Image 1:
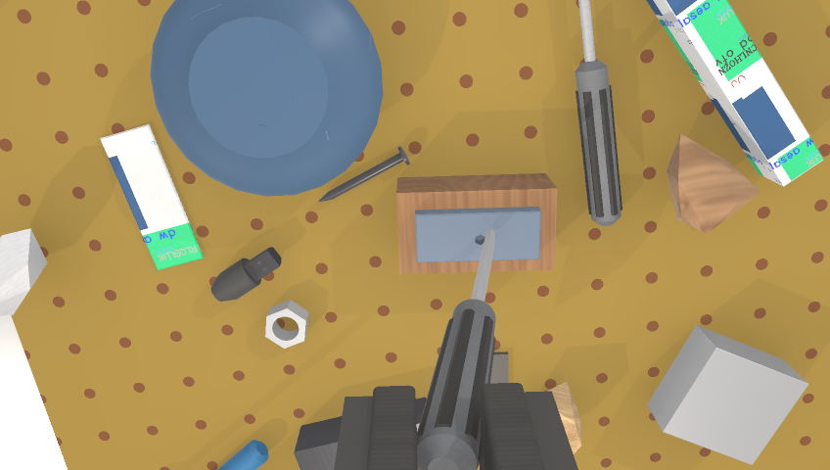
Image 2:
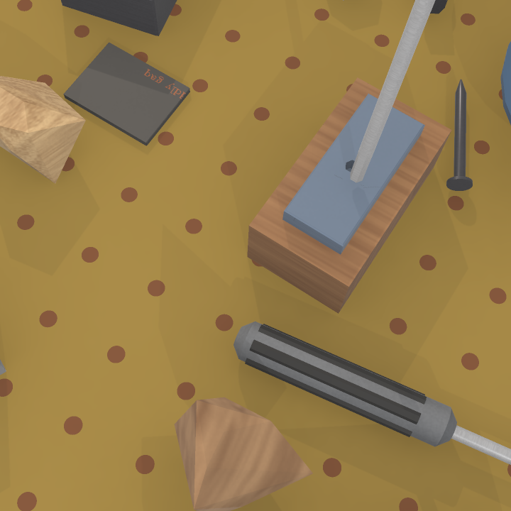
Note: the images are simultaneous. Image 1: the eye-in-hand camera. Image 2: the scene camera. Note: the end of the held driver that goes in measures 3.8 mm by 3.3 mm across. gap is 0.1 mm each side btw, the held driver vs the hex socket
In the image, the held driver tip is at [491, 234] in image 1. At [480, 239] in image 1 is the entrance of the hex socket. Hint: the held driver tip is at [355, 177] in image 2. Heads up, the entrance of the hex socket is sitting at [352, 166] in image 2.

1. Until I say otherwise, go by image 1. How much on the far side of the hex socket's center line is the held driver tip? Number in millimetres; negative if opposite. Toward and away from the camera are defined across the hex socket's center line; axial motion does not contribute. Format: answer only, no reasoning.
-1.8

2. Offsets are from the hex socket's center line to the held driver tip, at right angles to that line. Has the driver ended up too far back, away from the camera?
No

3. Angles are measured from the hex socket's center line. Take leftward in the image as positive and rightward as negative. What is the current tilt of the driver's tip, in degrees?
-10°

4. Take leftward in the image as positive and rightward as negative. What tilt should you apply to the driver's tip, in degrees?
10°
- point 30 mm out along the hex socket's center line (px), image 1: [489, 272]
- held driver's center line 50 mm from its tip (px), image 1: [479, 292]
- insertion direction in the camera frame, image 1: [0.00, -0.32, 0.95]
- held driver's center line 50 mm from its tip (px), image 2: [410, 37]
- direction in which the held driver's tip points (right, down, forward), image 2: [-0.13, 0.51, 0.85]
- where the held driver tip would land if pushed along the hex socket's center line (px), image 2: [354, 181]
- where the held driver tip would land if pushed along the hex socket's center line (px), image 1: [490, 231]
